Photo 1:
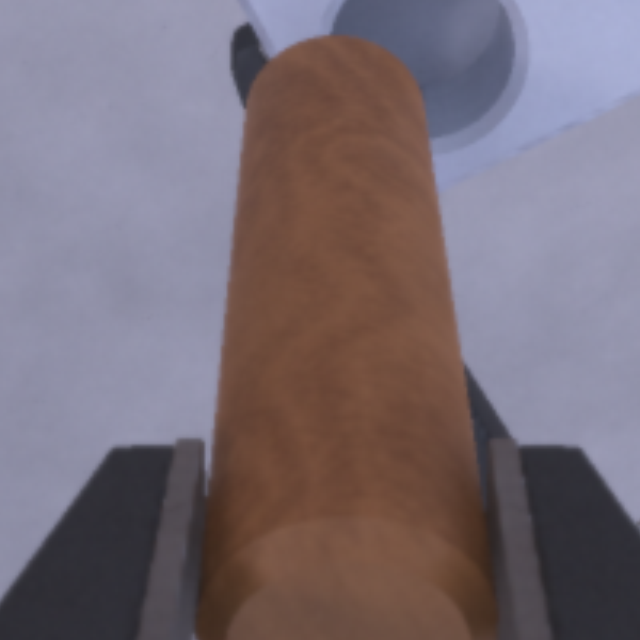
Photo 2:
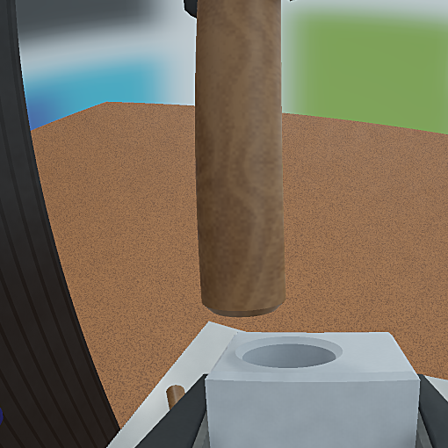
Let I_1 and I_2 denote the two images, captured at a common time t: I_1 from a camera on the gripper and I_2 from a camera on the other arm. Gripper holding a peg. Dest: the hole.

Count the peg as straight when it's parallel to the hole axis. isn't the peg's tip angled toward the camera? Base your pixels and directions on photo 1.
yes
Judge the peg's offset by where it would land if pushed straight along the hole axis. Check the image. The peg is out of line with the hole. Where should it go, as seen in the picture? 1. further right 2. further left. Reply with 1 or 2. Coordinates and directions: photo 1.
1
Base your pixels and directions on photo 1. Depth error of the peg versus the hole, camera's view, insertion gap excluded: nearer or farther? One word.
farther
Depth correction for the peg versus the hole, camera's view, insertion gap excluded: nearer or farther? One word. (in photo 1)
nearer
